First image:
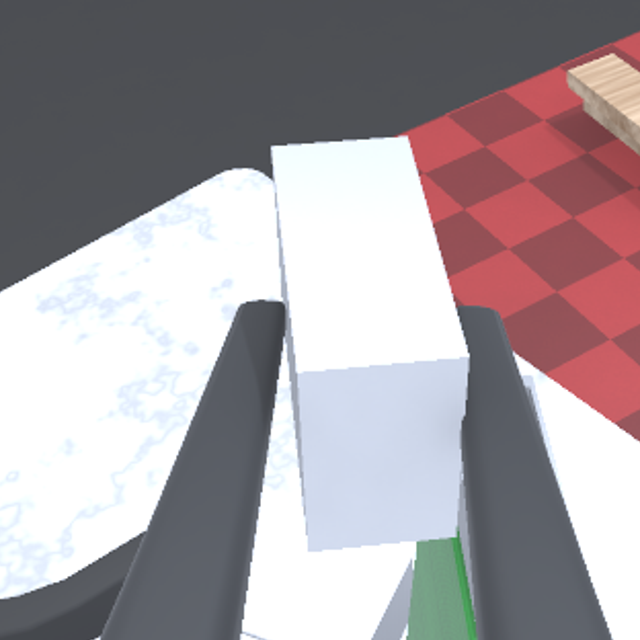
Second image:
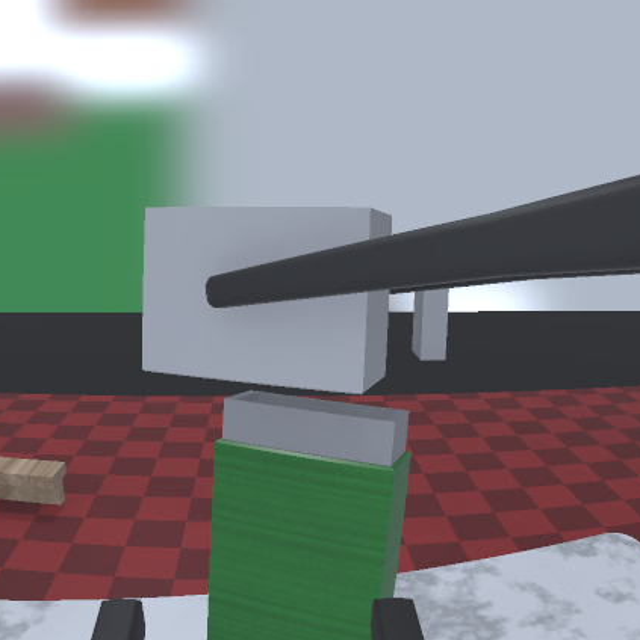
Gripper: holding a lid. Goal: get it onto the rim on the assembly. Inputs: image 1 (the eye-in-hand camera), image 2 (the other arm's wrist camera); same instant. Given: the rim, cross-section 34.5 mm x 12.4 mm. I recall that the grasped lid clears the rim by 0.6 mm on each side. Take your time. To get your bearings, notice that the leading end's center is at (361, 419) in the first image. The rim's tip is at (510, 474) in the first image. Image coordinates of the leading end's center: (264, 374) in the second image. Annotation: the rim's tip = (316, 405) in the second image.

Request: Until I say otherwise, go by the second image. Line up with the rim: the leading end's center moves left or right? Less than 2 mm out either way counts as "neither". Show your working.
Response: Leading end at (264, 374), rim at (316, 405)
Gap along the axis ≈ 7.7 mm
Pushed straight on, it lands at (261, 419)
Its miss has a component of 54.2 px left
Scale that way ≈ 5.44 px/mm
Offset = 54.2 / 5.44 = 10.0 mm
Answer: Right
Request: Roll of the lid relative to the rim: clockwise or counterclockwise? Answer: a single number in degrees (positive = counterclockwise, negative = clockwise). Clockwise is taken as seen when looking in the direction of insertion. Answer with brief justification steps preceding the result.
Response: Across its leading end, its midline runs from (166, 364) to (374, 385)
Matched to the rim, that would run from (168, 363) to (373, 386)
So it's rolled about 2° counterclockwise
Answer: 2
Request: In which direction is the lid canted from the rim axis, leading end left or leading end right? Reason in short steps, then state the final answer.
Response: Leading end at (264, 374)
20 mm back along its center line: (267, 257)
If it were straight, that would be at (271, 257)
The difference has a component of 3.5 px left
At about 5.94 px/mm, that's 3.5 / 5.94 = 0.6 mm
Its back end leans asin(0.6 / 20) = 2° that way, so its leading end points right
Answer: Right
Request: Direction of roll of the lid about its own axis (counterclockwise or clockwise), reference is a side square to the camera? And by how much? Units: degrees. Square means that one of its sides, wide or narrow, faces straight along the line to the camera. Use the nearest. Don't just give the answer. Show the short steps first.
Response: Across its leading end, its midline runs from (166, 364) to (374, 385)
Square to the camera, that would run from (152, 370) to (375, 377)
So it's rolled about 22° clockwise
Answer: 22° clockwise
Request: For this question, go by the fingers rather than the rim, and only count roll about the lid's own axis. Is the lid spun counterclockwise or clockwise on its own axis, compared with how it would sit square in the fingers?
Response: Counterclockwise
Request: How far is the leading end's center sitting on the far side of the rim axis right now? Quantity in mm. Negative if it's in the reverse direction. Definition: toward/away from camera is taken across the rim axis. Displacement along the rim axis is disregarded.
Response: -16.5
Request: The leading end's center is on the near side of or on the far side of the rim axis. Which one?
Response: Near side
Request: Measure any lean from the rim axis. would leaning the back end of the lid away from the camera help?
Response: yes
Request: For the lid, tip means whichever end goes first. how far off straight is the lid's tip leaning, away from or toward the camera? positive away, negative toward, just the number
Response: +2°
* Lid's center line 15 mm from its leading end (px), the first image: (360, 328)
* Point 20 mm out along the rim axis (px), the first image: (531, 361)
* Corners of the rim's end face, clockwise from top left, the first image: (443, 378), (532, 375), (590, 587), (484, 593)
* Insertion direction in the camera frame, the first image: [-0.04, 0.75, 0.66]
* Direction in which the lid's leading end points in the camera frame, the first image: [0.01, 0.76, 0.65]
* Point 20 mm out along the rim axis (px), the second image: (323, 303)
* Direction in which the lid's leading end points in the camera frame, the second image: [-0.03, 1.00, 0.08]
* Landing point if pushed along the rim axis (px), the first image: (359, 460)
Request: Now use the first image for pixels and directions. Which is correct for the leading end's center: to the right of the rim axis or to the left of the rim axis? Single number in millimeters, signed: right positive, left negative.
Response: -19.2
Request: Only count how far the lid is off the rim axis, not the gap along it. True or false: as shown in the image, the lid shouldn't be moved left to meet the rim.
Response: True
